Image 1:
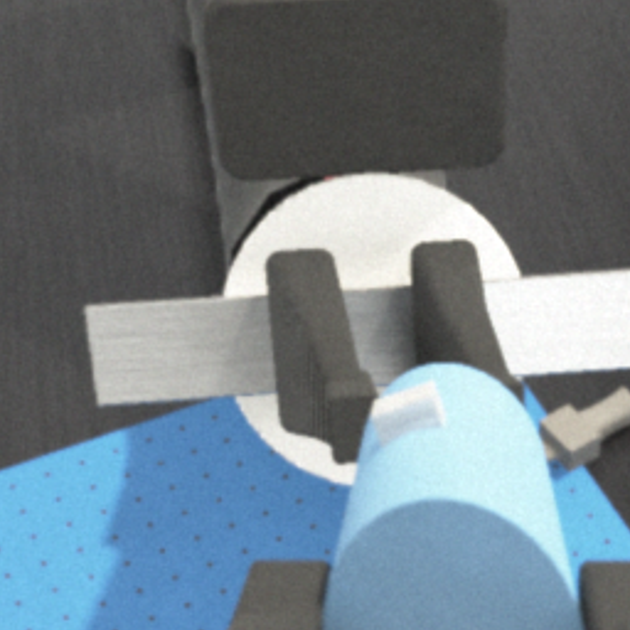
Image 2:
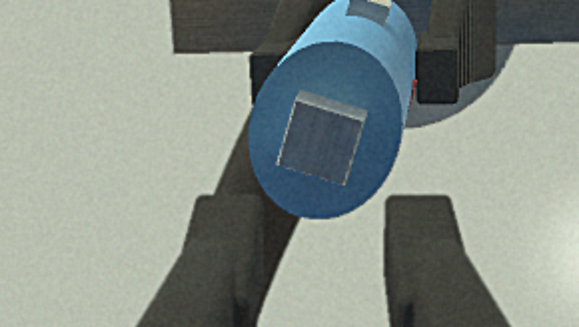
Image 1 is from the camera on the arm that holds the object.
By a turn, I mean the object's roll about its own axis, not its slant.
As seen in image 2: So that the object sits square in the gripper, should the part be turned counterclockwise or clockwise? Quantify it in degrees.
18.9° counterclockwise

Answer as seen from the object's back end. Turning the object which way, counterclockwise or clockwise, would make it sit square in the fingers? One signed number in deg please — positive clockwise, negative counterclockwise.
18.9

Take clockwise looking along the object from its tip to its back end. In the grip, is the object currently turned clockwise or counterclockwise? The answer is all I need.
clockwise
